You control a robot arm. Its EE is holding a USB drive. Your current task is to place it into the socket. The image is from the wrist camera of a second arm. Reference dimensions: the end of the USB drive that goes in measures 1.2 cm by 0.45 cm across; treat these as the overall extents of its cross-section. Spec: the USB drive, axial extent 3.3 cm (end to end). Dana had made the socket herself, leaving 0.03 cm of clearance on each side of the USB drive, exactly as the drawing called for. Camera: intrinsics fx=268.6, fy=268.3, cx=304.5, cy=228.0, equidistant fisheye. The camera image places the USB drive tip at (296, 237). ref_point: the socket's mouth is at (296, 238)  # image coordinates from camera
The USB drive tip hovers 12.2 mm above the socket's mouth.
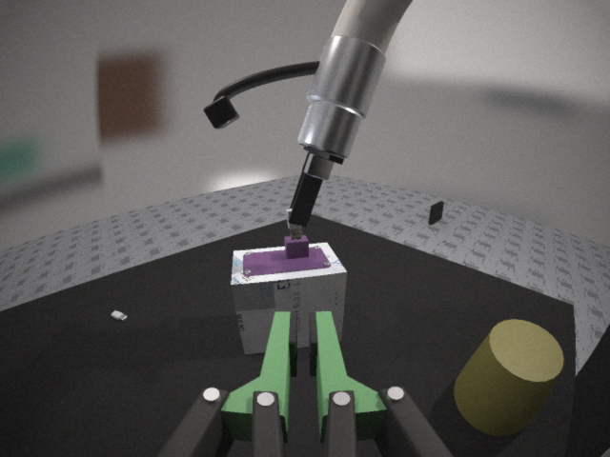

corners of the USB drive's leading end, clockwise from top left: (290, 237), (301, 235), (302, 237), (291, 239)
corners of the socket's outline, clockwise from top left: (290, 238), (301, 237), (301, 239), (291, 240)
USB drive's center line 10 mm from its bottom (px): (295, 229)
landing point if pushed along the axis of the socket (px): (296, 247)
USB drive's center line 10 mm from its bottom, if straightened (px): (296, 229)
